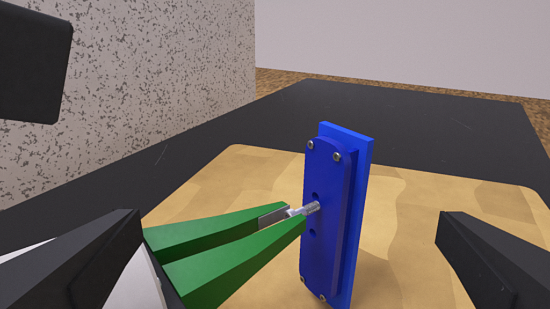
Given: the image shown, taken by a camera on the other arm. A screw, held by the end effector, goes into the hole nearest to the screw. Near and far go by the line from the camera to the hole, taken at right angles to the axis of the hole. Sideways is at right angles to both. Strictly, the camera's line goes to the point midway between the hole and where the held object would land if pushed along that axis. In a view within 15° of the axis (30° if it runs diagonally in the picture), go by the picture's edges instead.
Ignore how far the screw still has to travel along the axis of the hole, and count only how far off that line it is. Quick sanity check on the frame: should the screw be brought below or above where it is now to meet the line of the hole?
Above

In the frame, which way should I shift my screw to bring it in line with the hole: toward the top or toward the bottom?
top
